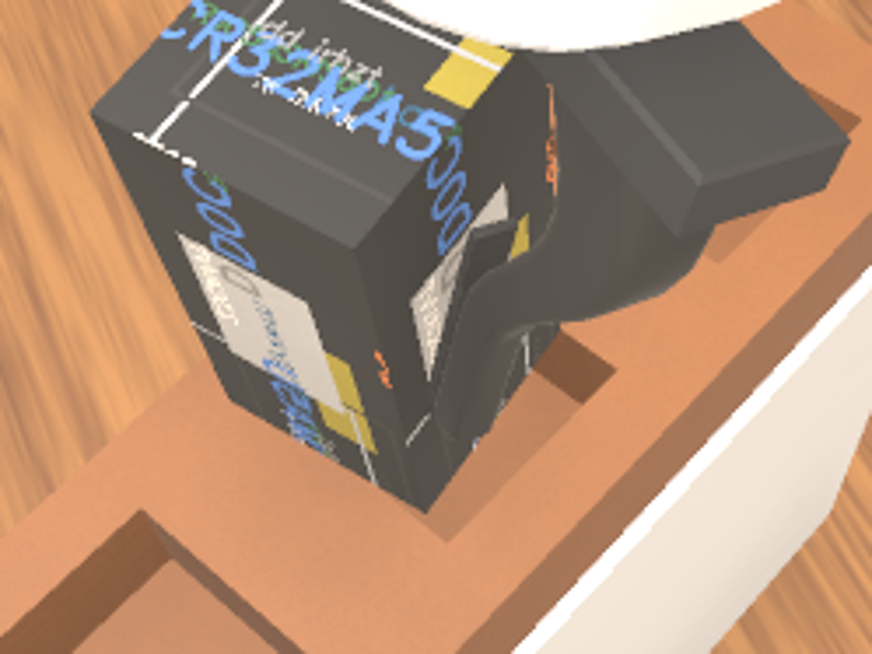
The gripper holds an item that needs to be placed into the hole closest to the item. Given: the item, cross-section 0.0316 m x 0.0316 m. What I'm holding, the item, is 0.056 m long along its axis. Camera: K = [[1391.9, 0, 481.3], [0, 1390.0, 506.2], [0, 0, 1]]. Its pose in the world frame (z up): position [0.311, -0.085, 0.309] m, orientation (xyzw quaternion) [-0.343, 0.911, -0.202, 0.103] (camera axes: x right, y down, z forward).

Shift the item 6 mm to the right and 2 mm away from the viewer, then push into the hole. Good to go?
No. Turn the item 8 degrees clockwise, as seen from its top. Then make that move, and slide it straight in.

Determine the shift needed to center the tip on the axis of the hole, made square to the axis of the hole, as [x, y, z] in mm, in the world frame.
[-2.0, -5.5, 0.0]

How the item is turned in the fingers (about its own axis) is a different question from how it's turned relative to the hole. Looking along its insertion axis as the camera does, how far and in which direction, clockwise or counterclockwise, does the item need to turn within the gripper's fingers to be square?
It needs to turn 26° clockwise in the fingers.

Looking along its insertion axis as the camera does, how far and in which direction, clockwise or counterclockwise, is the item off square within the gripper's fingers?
It's 26° counterclockwise off square in the fingers.

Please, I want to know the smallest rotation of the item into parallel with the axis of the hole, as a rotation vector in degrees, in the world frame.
[2, -1, 0]

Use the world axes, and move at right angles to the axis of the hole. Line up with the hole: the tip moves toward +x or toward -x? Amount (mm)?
2 mm -x
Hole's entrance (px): (439, 382)
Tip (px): (395, 365)
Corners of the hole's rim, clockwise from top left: (262, 395), (433, 238), (617, 369), (447, 543)
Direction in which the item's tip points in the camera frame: [0.08, 0.43, 0.90]
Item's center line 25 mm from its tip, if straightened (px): (373, 251)
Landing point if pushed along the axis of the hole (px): (402, 400)
